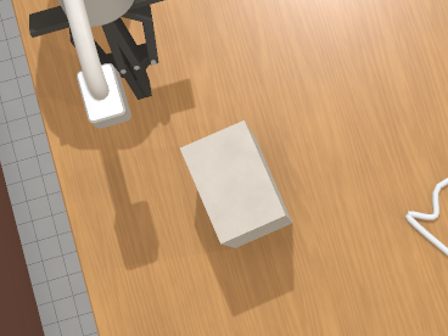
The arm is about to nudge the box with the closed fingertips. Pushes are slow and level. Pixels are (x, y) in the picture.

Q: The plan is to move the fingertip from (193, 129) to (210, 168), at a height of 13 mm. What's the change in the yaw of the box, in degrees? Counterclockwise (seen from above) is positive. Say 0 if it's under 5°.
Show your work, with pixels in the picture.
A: In the picture, it goes mostly down.
The center of mass is at (239, 187). Projected to the push's height, it's at (244, 191).
The push's line passes left of the center of mass.
Pushing down, left of the center of mass, turns it counterclockwise.
Answer: 8
